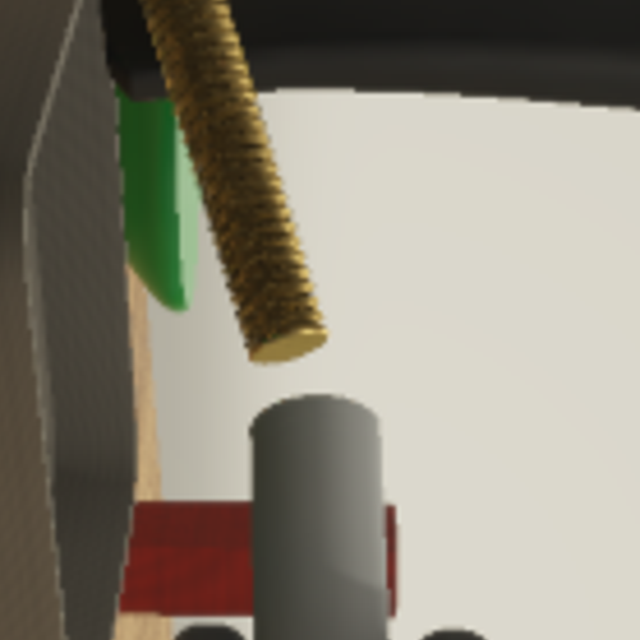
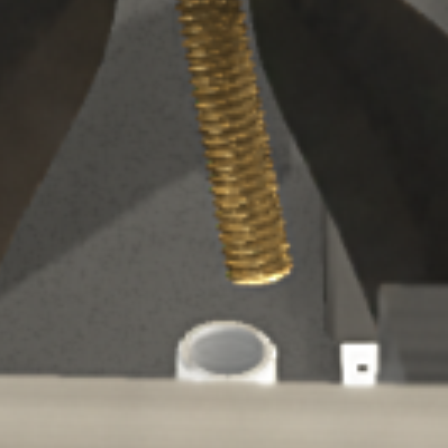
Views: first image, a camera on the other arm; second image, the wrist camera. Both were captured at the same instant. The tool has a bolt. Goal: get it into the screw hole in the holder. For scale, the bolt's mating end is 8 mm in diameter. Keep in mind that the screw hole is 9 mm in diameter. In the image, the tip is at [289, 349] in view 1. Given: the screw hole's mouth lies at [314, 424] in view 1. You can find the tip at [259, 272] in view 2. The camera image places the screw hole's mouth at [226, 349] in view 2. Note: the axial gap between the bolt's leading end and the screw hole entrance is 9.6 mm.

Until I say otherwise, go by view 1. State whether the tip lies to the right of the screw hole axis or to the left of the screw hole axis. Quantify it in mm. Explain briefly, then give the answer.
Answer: Tip at [289, 349], screw hole at [314, 424]
Gap along the axis ≈ 9.6 mm
Pushed straight in, it lands at [292, 443]
Its miss has a component of 23.2 px left
Scale that way ≈ 11.31 px/mm
Offset = 23.2 / 11.31 = 2.1 mm
Answer: 2.1 mm left
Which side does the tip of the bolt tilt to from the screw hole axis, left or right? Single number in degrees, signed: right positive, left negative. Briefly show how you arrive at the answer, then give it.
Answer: Tip at [289, 349]
30 mm back along its center line: [198, 47]
If it were straight, that would be at [282, 76]
The difference has a component of 81.3 px left
At about 10.54 px/mm, that's 81.3 / 10.54 = 7.7 mm
Its rear end leans asin(7.7 / 30) = 15° that way, so its tip points right
Answer: 15
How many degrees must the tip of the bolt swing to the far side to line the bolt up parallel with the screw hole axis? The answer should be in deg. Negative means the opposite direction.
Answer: -14
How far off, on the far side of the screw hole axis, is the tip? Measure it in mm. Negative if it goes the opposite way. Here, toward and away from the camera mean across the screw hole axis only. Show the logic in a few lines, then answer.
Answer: View 1: tip at [289, 349], screw hole at [314, 424]
View 2: tip at [259, 272], screw hole at [226, 349]
Let g be the gap along the axis, d the offset away from view 1's camera, and s the offset to the right in view 1
s ≈ -2.0 mm
In view 1 it looks 6.8 mm out along the axis: 0.88 g - 0.48 d = 6.8
In view 2 it looks 3.5 mm across the axis (right is positive): 1.0 d - 0.04 s = 3.5
Solving: g = 9.6 mm, d = 3.4 mm
Answer: 3.4
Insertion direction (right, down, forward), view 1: [0.03, 0.93, -0.35]
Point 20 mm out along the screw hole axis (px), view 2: [231, 203]
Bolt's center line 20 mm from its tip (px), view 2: [228, 105]
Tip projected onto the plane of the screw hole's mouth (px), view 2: [256, 340]
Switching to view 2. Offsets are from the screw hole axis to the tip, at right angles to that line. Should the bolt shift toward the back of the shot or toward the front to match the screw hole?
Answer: Toward the front
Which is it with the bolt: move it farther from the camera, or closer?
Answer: Move it closer to the camera, 2.0 mm.
